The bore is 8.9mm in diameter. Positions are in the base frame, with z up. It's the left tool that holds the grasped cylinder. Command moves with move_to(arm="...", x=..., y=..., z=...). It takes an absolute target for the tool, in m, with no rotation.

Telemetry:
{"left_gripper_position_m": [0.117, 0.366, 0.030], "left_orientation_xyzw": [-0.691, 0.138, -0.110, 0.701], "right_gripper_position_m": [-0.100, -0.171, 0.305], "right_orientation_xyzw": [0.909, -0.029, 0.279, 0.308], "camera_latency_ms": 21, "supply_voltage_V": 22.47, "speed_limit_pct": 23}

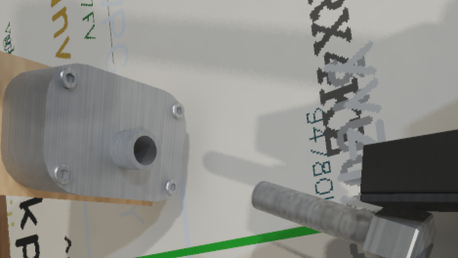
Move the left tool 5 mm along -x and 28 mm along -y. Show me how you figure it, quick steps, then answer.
Now at [0.117, 0.366, 0.030]
Move by [-0.005, -0.028, 0.000]
x: 0.117 - 0.005 = 0.112
y: 0.366 - 0.028 = 0.338
z: 0.030 + 0.000 = 0.030
=> move_to(arm="left", x=0.112, y=0.338, z=0.030)
